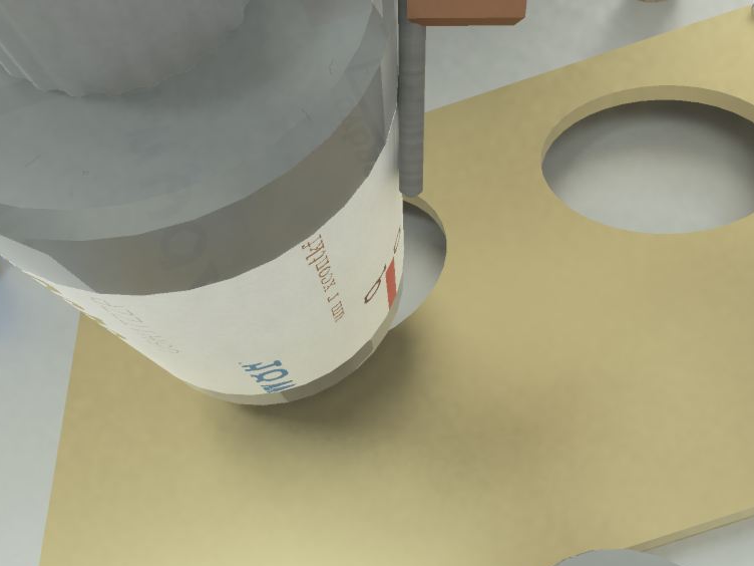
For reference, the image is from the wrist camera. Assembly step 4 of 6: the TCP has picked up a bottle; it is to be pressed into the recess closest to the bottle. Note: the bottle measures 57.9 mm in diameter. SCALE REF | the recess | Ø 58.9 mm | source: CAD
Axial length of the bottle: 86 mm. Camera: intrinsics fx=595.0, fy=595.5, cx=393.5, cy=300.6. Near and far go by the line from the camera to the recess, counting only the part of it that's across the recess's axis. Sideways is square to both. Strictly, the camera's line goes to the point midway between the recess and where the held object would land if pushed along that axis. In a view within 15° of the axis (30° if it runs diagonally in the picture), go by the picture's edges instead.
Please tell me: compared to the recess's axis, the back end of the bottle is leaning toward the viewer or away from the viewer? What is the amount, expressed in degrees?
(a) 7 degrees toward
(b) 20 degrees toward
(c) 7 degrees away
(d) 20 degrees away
b

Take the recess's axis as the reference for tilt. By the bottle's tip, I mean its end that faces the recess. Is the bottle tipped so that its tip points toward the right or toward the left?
Its tip points toward the left.

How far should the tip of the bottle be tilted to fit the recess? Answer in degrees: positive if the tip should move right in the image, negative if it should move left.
+2°

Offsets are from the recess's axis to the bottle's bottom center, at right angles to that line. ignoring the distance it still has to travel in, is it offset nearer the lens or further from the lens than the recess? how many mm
nearer the lens, 13.7 mm

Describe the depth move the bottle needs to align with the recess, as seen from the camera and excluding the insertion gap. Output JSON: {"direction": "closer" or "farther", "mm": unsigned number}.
{"direction": "farther", "mm": 13.7}

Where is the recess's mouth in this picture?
[333, 258]

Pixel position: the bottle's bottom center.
[272, 276]

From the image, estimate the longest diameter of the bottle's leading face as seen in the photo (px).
248

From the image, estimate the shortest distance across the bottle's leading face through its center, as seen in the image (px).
218

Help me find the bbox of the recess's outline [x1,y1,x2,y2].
[225, 182, 446, 354]

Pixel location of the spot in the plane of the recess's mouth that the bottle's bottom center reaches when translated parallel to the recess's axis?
[296, 319]
